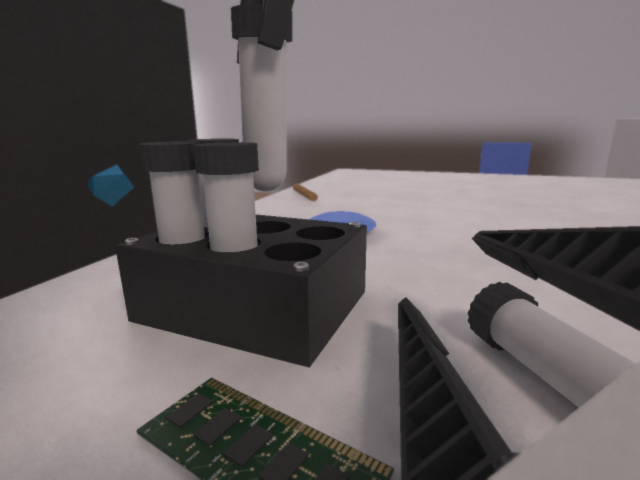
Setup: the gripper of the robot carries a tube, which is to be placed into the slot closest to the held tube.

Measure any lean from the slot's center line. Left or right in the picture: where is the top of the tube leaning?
Right
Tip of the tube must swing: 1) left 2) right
2
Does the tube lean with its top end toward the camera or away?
toward
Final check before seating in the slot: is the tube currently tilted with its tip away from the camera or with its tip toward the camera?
It is tilted with its tip 5° away from the camera.
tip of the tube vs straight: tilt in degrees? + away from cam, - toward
+5°
